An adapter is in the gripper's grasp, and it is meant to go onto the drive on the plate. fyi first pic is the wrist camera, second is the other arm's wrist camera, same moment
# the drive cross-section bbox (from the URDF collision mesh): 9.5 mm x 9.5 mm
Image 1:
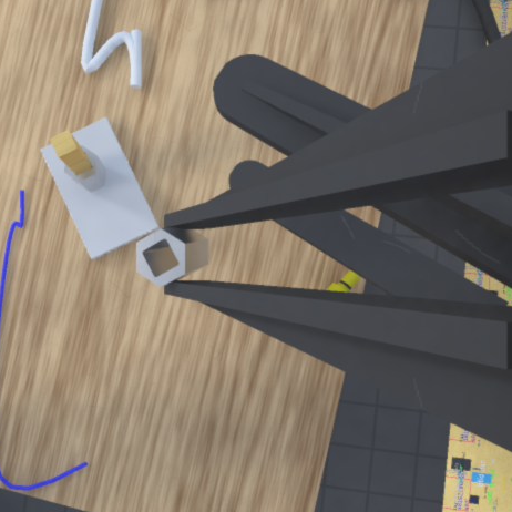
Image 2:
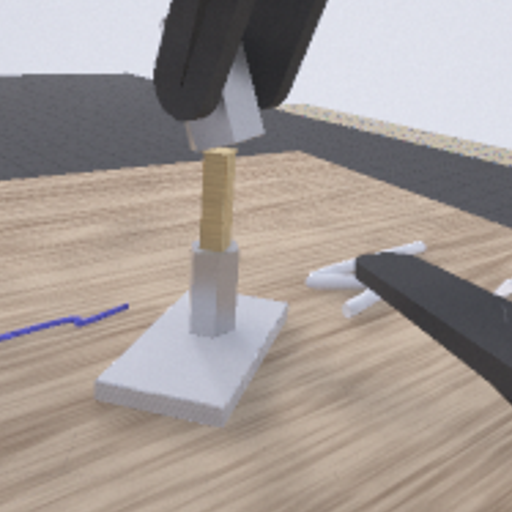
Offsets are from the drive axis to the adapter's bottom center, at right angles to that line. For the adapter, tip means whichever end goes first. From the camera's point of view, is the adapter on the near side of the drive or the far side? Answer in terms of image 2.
The near side.

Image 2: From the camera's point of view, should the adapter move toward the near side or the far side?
Toward the far side.

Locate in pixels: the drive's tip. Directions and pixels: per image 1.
(63, 143)

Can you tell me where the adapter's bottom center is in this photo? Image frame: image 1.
(187, 251)

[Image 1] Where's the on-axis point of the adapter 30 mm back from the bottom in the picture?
(162, 257)

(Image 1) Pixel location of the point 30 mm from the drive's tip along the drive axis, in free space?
(44, 121)

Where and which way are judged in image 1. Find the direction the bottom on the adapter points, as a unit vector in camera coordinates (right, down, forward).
[0.37, -0.09, 0.93]

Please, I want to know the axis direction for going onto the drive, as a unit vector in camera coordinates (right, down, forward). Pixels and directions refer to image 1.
[0.07, 0.03, 1.00]

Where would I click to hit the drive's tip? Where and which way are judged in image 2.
(220, 150)

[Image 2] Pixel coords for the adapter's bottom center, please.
(227, 143)

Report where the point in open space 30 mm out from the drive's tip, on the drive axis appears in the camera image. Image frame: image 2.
(224, 70)

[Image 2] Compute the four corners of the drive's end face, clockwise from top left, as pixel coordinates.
(203, 151), (213, 146), (236, 149), (227, 154)

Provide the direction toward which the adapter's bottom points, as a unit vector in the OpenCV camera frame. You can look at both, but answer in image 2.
[0.24, 0.97, 0.06]

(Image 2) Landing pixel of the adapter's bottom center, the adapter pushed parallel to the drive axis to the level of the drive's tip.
(223, 217)

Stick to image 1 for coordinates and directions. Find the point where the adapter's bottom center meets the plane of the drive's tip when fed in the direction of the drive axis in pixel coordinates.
(186, 253)

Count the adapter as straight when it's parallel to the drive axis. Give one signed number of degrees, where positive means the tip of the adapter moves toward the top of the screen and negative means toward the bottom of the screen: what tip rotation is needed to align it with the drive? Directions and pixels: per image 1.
-7

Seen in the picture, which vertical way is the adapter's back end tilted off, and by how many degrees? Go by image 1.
Down, 7°

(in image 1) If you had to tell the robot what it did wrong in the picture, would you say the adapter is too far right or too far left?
I'd say it's too far right.

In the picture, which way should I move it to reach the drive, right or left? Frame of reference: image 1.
left
